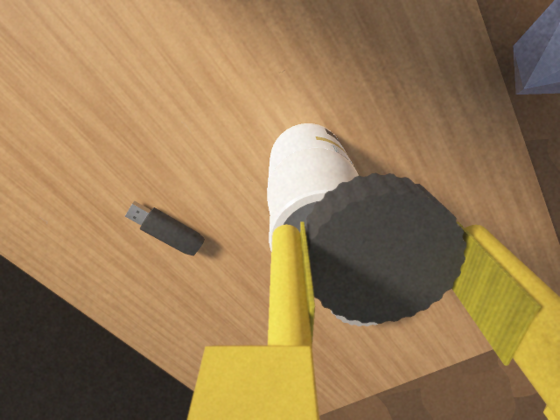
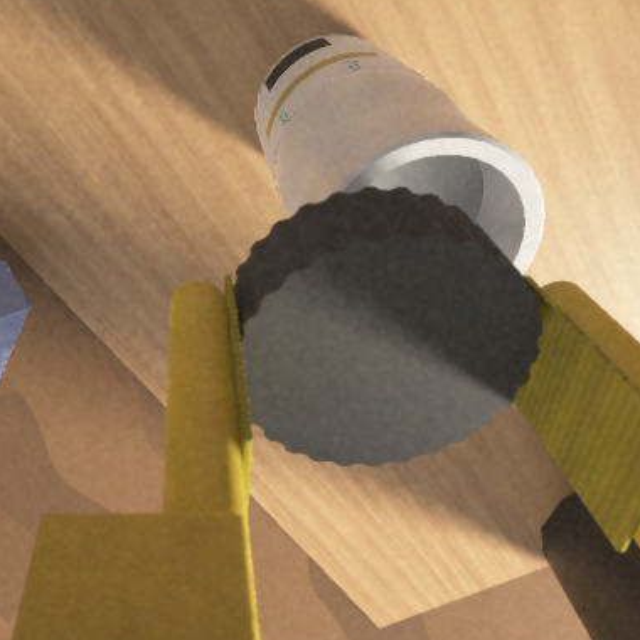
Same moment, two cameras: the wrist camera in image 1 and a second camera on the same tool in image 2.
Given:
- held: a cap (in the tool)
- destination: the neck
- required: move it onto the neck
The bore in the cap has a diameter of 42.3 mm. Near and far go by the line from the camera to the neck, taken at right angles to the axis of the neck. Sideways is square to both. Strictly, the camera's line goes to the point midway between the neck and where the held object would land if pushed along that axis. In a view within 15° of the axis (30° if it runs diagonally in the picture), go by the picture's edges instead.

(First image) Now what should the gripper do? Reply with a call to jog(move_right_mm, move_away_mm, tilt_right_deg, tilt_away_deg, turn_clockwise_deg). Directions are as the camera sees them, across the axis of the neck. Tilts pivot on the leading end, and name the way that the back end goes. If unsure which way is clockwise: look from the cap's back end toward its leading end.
jog(-15.8, 2.1, 0, 3, 0)
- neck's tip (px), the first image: [324, 240]
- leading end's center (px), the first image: [371, 238]
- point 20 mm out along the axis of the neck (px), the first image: [332, 276]
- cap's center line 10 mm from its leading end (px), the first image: [379, 255]
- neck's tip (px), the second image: [428, 243]
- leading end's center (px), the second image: [360, 307]
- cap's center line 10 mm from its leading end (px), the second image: [375, 344]
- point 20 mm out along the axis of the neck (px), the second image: [475, 304]
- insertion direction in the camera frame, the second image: [0.00, -0.48, 0.88]
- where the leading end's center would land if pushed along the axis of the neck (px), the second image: [346, 278]
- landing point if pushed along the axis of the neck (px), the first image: [364, 223]
